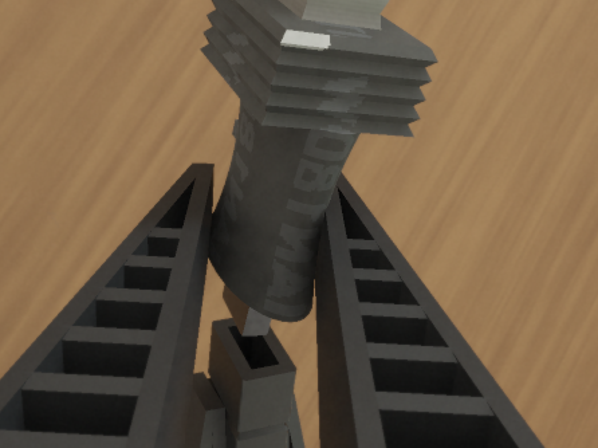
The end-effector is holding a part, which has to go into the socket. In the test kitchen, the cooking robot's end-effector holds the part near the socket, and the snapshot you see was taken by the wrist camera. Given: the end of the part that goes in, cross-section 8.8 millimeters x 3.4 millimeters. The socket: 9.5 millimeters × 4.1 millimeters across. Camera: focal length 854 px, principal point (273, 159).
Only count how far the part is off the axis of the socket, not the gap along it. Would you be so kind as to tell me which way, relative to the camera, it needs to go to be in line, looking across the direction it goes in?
Away from the camera

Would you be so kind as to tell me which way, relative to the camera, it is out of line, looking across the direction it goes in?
Toward the camera

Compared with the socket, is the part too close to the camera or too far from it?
Too close

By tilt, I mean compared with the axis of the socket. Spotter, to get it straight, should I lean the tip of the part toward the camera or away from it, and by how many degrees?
Away from the camera, 3.2°

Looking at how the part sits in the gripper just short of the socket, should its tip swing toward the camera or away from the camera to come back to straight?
Its tip should swing 3.2° away from the camera.

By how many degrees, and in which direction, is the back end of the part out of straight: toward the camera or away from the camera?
3.2°, away from the camera

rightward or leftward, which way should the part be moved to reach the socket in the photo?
rightward

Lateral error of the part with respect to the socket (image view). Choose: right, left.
Left

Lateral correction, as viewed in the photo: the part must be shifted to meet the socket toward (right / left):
Right

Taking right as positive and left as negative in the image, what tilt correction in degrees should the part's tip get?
7.2°

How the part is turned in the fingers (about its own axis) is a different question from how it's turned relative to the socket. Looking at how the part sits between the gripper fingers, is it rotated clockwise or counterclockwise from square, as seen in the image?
Counterclockwise
